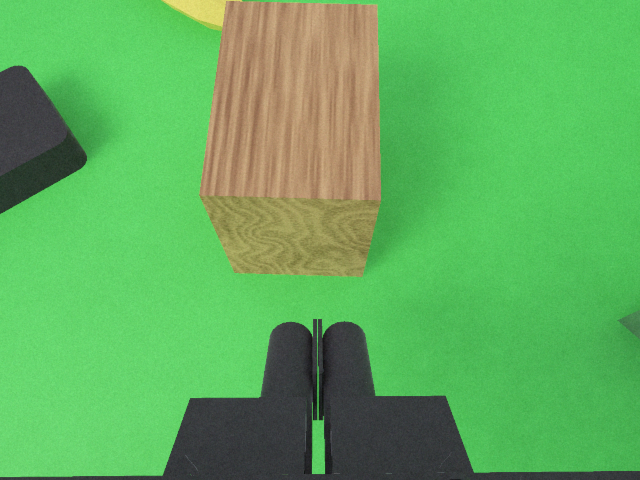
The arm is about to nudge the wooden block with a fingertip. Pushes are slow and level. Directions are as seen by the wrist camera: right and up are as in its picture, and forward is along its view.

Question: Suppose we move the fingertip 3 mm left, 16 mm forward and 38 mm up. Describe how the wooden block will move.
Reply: It slides along with almost no turn.
